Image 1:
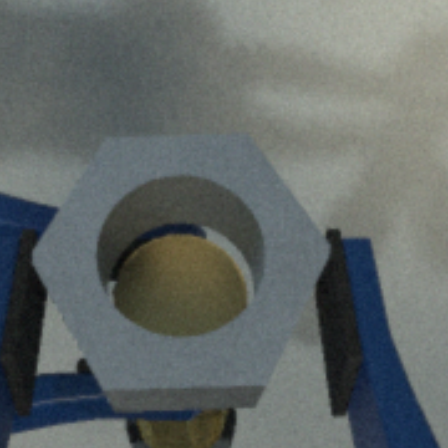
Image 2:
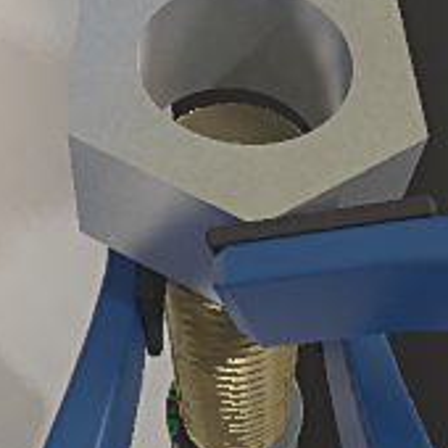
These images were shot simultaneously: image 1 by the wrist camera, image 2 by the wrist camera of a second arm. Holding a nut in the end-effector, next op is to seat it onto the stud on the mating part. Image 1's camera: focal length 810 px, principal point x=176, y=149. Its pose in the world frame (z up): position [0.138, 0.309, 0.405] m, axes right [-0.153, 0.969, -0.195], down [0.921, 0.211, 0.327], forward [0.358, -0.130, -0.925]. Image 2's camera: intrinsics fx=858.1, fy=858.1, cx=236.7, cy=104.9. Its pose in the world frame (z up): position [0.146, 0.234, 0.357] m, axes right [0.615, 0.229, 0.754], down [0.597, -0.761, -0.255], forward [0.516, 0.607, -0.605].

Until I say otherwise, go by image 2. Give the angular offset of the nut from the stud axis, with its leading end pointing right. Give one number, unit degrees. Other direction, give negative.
-4
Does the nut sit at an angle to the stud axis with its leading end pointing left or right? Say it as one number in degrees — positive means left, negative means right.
+4
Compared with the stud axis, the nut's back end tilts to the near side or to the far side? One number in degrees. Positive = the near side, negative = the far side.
0
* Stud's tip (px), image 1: x=180, y=294
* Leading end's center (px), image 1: x=181, y=291
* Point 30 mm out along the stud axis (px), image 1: x=180, y=218
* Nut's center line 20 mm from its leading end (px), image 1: x=180, y=253
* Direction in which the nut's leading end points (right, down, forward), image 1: [0.01, 0.44, 0.90]
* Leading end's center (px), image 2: x=232, y=159
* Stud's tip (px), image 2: x=232, y=167
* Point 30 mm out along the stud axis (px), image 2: x=230, y=7
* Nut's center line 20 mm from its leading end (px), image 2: x=245, y=59
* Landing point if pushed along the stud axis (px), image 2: x=232, y=166
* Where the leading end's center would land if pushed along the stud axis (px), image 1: x=181, y=295
